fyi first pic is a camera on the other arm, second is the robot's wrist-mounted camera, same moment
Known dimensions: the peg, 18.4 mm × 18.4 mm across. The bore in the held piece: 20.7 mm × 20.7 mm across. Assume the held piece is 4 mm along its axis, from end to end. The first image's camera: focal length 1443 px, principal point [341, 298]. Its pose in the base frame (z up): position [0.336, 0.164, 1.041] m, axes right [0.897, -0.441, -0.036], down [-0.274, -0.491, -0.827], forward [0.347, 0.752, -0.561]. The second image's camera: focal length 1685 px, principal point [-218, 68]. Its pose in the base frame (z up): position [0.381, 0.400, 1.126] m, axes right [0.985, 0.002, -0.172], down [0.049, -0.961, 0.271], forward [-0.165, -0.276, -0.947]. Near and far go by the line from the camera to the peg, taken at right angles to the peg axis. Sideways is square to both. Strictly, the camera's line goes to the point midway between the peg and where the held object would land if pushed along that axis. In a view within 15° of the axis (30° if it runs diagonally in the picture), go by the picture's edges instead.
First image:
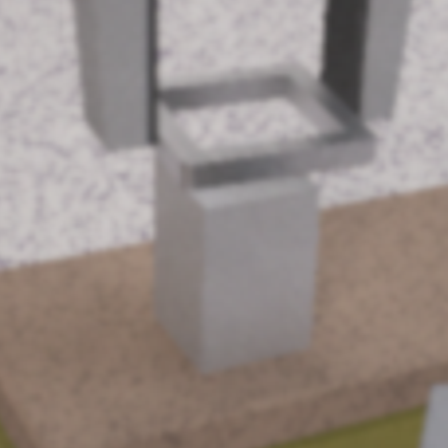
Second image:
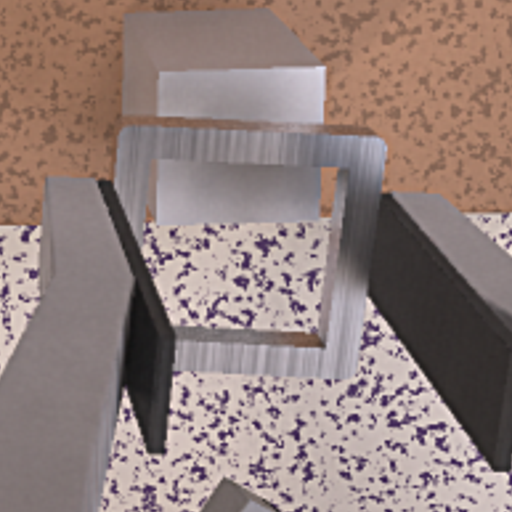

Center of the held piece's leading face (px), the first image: [245, 136]
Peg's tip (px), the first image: [236, 171]
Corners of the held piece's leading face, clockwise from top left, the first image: [119, 108], [298, 87], [379, 165], [183, 193]
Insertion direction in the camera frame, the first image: [-0.07, 0.86, 0.51]
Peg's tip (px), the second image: [239, 147]
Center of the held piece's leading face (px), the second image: [232, 240]
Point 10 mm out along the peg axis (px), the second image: [259, 176]
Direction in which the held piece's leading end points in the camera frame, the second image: [0.06, -0.27, 0.96]
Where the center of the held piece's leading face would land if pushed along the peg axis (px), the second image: [215, 211]
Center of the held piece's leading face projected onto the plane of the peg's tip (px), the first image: [243, 195]
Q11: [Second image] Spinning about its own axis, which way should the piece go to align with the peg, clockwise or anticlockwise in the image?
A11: It should go anticlockwise.
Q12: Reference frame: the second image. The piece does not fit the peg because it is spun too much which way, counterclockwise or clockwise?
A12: clockwise
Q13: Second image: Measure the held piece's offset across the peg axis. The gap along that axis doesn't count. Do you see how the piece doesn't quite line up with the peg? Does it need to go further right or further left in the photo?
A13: It needs to go further right.
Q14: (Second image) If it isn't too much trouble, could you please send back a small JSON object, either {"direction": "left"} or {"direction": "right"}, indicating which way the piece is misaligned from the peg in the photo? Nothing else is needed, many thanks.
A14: {"direction": "left"}
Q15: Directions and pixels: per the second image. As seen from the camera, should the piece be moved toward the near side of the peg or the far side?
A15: near
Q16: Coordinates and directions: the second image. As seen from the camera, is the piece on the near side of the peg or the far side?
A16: far
